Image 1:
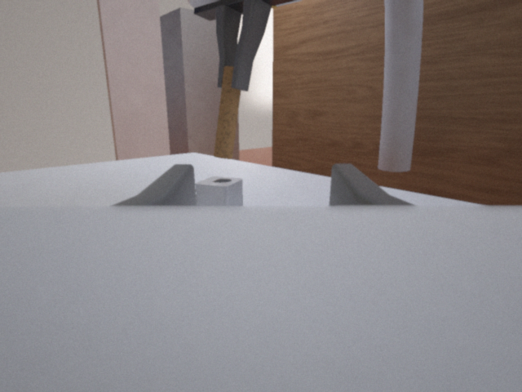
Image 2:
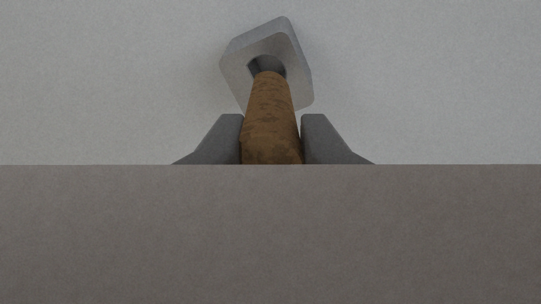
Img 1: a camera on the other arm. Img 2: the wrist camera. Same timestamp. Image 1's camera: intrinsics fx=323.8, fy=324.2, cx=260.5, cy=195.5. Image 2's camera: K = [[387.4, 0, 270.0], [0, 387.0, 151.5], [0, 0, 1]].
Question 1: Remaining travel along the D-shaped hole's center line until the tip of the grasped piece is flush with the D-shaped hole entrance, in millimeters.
22 mm

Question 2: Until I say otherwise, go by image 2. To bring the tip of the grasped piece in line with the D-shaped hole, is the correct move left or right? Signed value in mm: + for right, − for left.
-2

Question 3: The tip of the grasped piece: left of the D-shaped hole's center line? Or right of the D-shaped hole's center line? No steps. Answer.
Right

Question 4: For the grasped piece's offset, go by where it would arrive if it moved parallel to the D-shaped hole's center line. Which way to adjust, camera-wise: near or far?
Far.

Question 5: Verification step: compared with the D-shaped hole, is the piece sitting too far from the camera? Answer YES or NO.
NO

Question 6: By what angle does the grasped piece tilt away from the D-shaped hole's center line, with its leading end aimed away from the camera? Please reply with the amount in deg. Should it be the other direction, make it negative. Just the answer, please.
+10

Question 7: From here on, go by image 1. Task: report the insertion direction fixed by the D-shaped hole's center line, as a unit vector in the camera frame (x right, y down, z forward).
[0.00, 0.97, 0.26]

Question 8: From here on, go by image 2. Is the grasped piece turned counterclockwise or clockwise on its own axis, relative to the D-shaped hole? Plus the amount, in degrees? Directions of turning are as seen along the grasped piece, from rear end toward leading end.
Clockwise, 24°

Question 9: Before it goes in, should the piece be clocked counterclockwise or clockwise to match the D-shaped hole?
counterclockwise

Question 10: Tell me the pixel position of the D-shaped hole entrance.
(265, 76)

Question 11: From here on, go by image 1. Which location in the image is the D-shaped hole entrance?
(221, 180)

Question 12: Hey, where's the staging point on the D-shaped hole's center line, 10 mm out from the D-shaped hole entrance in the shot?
(221, 170)

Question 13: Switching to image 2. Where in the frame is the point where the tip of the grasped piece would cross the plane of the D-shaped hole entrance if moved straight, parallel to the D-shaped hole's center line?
(270, 74)

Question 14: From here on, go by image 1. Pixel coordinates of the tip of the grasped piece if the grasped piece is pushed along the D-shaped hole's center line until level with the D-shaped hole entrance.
(223, 180)

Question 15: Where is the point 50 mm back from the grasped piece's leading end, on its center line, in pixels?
(229, 104)

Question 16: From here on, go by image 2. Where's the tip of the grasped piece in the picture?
(268, 92)

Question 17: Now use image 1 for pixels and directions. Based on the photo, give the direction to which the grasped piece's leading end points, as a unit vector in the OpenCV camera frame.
[-0.15, 0.97, 0.18]

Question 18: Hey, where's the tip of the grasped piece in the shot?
(222, 157)

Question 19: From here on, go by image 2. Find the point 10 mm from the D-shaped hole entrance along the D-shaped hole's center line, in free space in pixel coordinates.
(263, 83)
